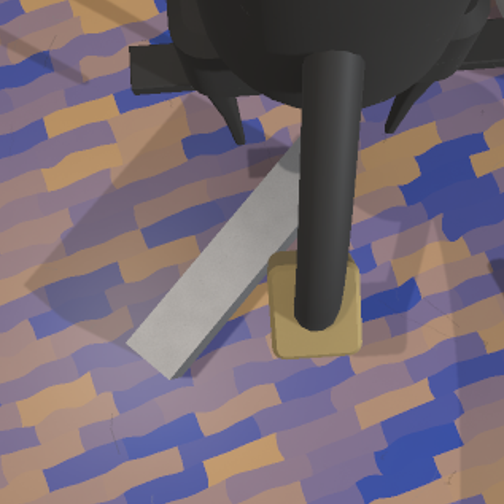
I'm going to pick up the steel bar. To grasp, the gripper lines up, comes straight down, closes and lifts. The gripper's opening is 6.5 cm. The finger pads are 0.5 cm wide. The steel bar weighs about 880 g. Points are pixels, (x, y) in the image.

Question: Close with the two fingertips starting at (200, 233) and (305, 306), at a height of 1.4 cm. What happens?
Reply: It's held firmly, and lifts cleanly.
